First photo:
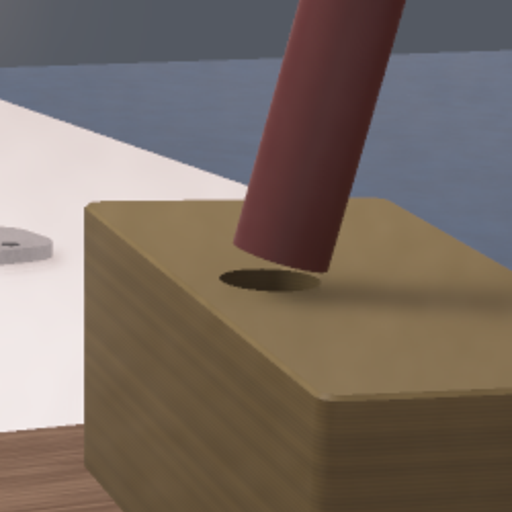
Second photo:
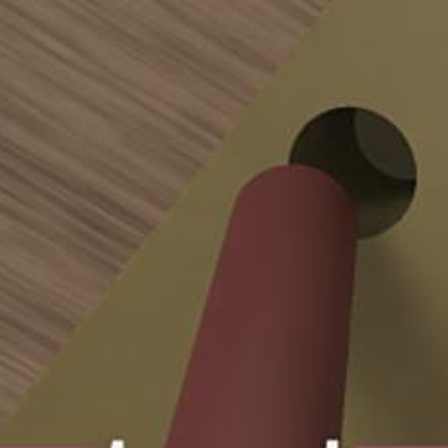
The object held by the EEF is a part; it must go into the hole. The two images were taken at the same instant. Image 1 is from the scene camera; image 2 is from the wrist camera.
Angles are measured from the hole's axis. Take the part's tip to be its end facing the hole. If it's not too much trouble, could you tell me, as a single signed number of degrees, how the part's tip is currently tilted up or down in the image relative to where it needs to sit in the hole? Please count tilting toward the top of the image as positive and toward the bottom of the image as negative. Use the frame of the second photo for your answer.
+10.4°
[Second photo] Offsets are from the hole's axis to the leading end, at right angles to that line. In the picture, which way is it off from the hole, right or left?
left
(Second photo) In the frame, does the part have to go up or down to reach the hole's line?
It has to go up in the frame.
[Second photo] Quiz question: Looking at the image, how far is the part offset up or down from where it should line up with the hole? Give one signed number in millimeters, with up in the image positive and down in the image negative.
-5 mm
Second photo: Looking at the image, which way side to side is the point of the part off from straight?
Left
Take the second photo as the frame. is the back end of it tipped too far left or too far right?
right
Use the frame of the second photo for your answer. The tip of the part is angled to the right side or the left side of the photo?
It is angled to the left side.
